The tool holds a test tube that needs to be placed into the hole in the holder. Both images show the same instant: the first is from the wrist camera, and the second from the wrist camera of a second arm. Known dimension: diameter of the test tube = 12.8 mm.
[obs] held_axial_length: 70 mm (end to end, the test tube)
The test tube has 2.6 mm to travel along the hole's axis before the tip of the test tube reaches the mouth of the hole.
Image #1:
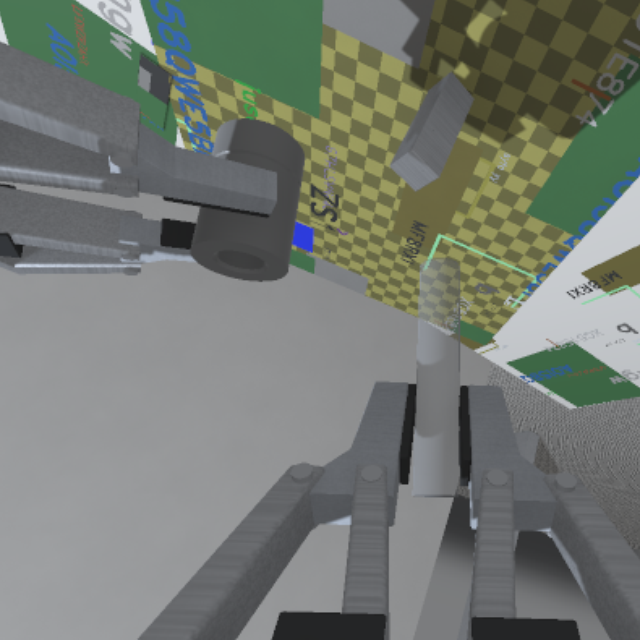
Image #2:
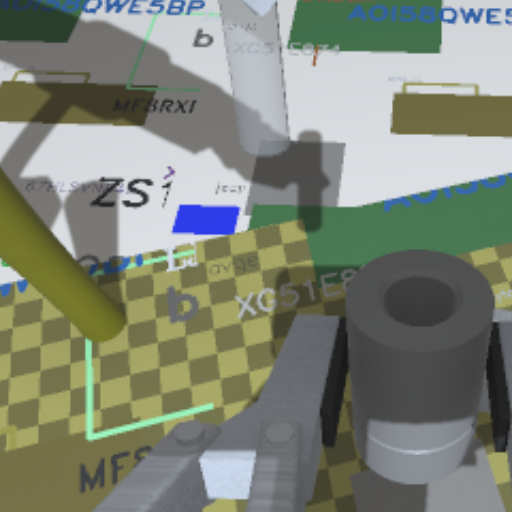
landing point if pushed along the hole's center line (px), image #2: (267, 155)
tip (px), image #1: (440, 265)
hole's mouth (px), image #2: (420, 296)
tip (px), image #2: (265, 146)
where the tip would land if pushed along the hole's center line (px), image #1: (440, 257)
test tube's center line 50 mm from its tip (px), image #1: (437, 424)
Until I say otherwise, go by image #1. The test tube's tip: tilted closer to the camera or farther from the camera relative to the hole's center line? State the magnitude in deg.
closer, 1°
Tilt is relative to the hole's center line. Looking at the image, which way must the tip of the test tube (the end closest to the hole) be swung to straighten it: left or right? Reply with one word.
right
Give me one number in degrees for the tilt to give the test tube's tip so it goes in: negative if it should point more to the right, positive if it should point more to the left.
-2°
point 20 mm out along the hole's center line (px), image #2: (423, 216)
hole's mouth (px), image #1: (240, 262)
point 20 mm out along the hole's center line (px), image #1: (230, 318)
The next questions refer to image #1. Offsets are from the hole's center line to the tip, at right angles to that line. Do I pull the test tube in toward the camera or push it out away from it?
Push it out away from the camera, 26 mm.
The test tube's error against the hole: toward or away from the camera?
Toward
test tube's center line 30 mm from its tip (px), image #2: (251, 31)
